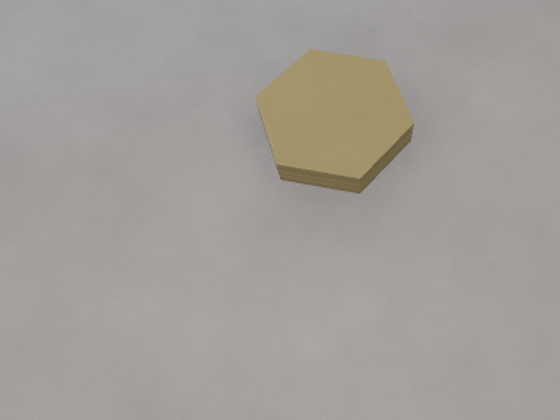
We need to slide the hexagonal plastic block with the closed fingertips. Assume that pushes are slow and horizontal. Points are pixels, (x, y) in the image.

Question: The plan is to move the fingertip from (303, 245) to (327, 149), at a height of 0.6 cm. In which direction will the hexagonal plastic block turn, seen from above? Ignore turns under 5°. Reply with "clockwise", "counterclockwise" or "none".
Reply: none
